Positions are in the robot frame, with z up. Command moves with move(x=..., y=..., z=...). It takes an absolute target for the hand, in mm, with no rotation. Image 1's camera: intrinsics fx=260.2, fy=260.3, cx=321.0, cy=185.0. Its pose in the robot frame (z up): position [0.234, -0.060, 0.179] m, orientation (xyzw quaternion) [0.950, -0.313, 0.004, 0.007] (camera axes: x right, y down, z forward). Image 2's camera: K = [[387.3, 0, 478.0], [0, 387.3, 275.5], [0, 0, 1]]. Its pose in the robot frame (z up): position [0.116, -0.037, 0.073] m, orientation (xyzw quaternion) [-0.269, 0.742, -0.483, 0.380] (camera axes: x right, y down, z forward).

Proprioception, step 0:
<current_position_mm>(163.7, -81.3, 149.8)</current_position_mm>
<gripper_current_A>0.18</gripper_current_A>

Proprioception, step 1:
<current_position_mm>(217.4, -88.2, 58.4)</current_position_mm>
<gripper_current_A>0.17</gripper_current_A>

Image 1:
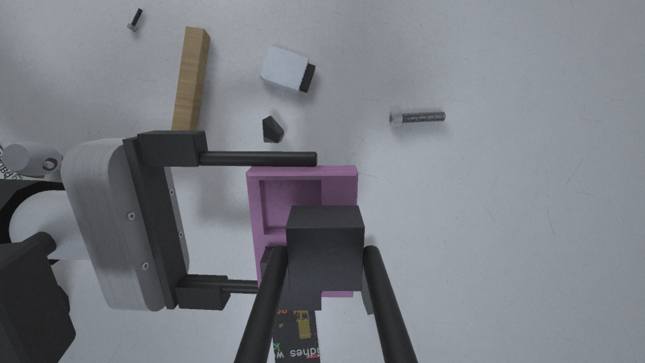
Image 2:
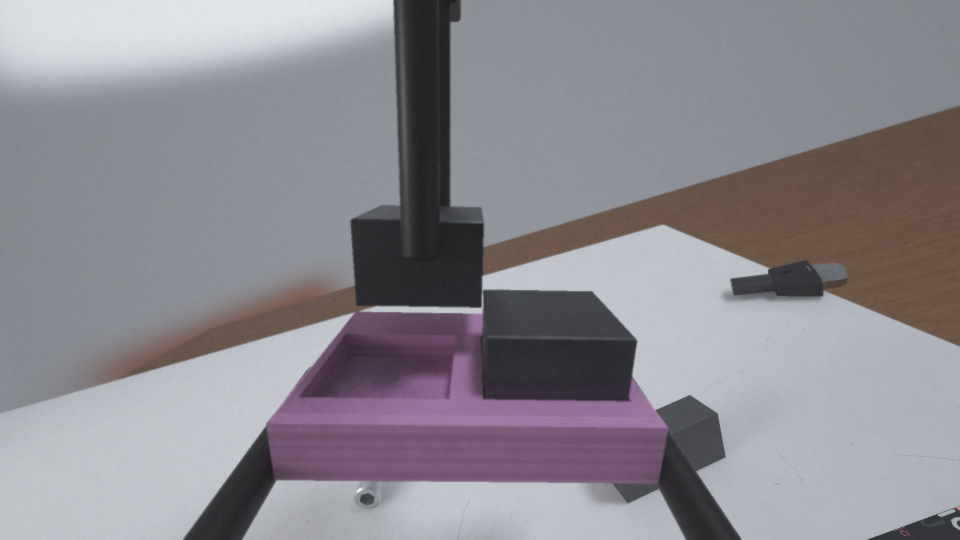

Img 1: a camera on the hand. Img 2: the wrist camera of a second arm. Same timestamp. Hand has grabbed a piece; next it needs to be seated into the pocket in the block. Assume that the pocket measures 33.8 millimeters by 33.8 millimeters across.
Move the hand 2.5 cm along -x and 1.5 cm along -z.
move(x=192.4, y=-88.2, z=43.4)
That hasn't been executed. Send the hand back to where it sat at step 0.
move(x=163.7, y=-81.3, z=149.8)
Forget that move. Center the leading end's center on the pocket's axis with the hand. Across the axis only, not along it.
move(x=206.6, y=-71.0, z=60.5)
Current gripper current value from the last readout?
0.17 A
